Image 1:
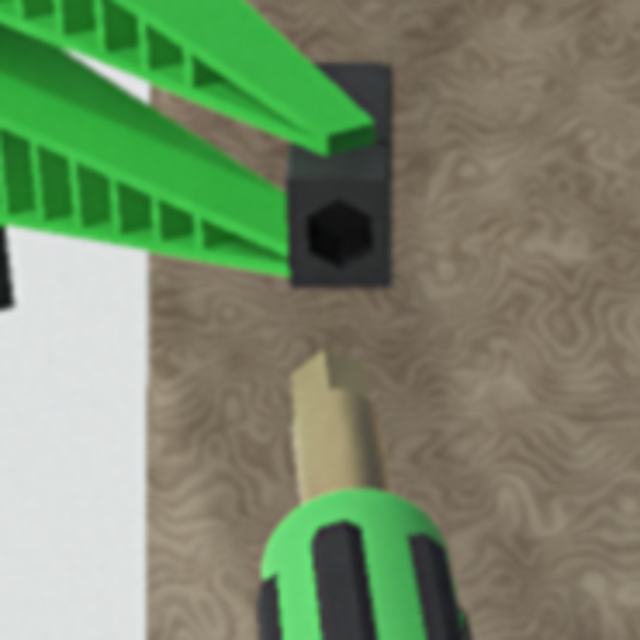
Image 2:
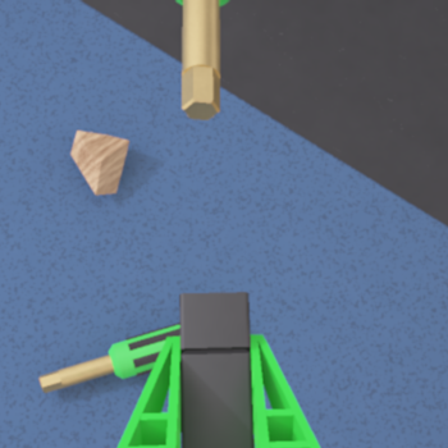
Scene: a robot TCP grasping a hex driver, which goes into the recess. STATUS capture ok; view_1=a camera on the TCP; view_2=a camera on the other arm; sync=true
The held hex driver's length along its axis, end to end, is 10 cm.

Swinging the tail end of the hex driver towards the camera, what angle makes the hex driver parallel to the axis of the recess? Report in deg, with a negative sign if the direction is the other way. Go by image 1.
+1

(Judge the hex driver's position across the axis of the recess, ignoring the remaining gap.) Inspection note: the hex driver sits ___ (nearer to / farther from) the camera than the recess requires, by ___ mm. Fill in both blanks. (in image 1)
Nearer to, 2.1 mm

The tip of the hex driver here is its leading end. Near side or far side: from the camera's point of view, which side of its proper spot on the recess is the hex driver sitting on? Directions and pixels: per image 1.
Near side

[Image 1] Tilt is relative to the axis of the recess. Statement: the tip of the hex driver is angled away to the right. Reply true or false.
false

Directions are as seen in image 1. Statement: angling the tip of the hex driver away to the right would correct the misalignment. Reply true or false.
true
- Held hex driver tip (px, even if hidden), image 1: (330, 385)
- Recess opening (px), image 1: (339, 234)
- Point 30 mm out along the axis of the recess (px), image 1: (335, 333)
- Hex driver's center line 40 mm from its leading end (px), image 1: (357, 574)
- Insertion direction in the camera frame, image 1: [-0.06, -0.58, 0.81]
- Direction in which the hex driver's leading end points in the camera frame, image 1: [-0.15, -0.59, 0.79]
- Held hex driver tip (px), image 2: (200, 111)
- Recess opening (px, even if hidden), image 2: (214, 302)
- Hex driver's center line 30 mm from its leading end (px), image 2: (201, 13)
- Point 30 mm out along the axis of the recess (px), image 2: (211, 180)
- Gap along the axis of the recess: 48.3 mm
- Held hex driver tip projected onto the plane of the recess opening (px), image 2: (204, 302)
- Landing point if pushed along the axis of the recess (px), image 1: (338, 218)
